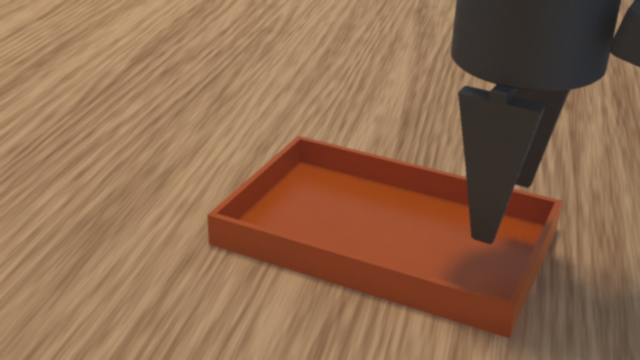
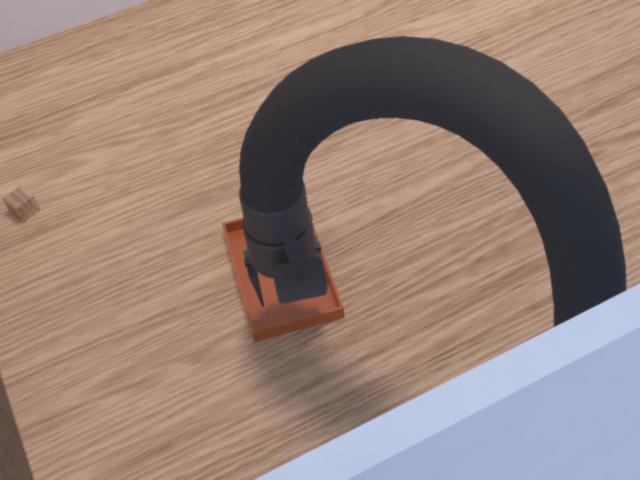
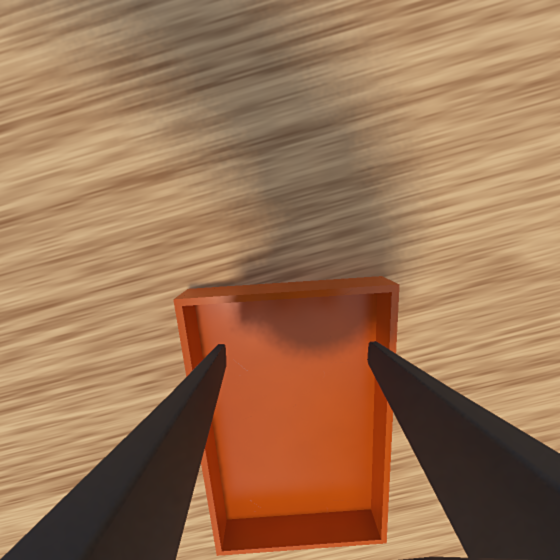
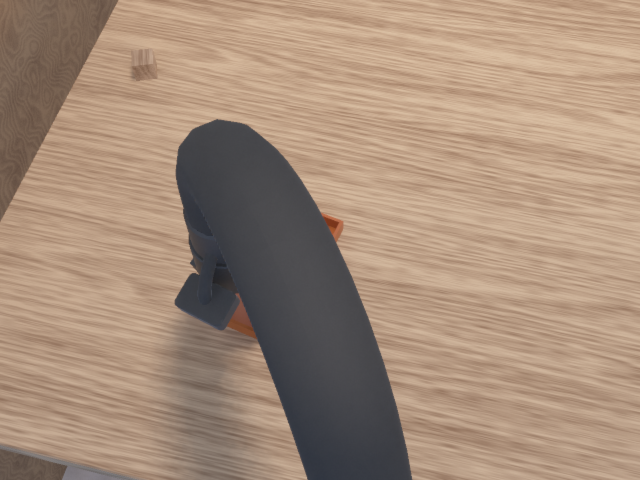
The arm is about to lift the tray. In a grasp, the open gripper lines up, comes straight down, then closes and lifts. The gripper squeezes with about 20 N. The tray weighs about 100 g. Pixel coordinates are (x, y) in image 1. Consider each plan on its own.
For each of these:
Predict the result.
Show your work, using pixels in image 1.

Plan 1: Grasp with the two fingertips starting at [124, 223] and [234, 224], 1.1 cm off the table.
Way in: clear.
The fingers overlap it by 1.1 cm from their tips.
Width at the pads: 1.0 cm
Once gripped, the pads press on it about 15° from head-on.
Weight: about 100 g
Center of mass: [387, 228], 10.7 cm horizontally from the middle of where it's gripped
The pads can hold that.
Answer: It's held firmly, and lifts cleanly.

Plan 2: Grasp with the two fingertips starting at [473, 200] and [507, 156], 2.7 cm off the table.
Way in: clear.
Between the pads: nothing. They close 0.6 cm short of it.
Answer: The fingers miss it, and close on air.
